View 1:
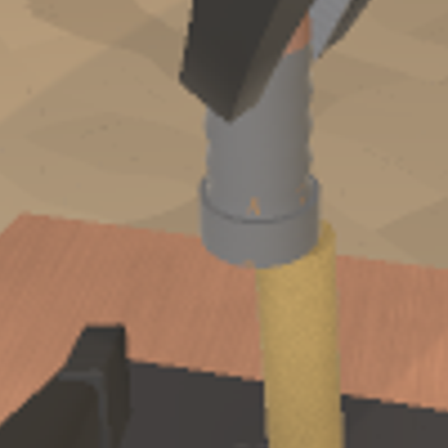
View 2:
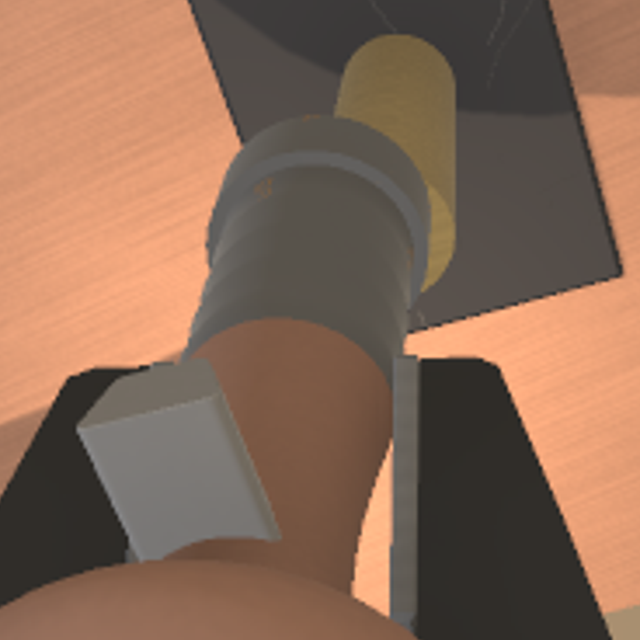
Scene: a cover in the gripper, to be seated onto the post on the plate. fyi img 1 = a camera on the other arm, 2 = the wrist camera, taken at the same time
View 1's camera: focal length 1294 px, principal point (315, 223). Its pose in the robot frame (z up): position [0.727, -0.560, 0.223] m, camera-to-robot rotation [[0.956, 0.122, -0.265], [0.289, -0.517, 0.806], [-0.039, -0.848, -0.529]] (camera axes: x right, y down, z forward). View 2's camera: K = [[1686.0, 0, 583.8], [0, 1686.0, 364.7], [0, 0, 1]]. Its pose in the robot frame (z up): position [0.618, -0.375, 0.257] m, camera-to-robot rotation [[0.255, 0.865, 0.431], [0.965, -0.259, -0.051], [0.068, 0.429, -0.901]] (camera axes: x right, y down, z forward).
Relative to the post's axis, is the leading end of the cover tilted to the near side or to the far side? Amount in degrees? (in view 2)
near side, 4°
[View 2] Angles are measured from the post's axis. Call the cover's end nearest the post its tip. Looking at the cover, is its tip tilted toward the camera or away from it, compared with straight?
toward
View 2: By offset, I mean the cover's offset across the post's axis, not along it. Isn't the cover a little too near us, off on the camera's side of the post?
Yes
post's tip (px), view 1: (293, 235)
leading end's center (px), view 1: (260, 233)
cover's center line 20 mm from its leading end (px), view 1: (258, 122)
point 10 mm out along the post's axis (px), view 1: (290, 181)
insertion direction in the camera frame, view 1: [0.04, 0.85, 0.53]
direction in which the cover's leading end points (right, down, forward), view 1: [-0.01, 0.82, 0.57]
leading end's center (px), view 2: (326, 212)
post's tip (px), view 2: (382, 235)
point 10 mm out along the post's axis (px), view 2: (377, 278)
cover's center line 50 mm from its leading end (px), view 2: (258, 542)
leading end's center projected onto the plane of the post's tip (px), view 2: (327, 204)
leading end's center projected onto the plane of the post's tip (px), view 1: (260, 245)
